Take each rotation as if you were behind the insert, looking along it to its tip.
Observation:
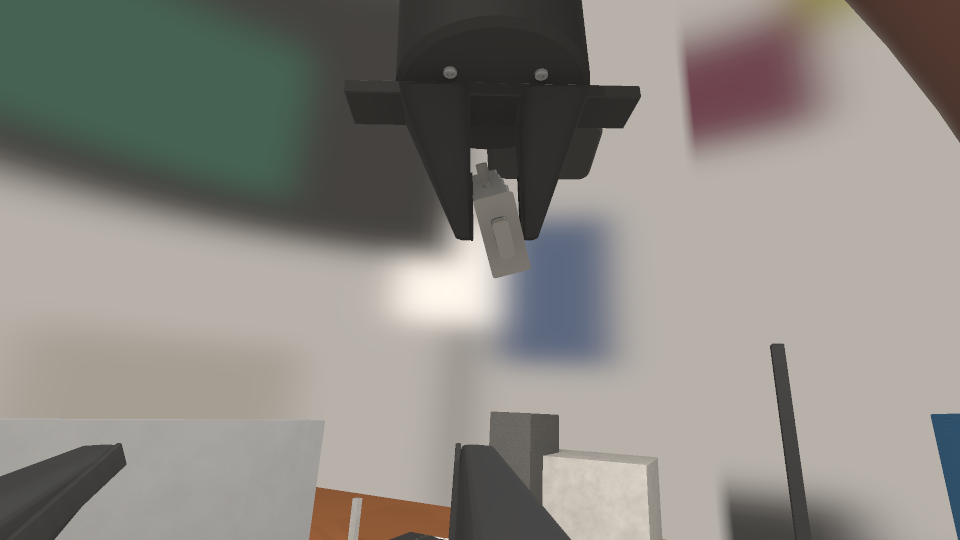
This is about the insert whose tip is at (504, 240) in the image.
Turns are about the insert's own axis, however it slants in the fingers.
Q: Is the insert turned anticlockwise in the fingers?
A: No
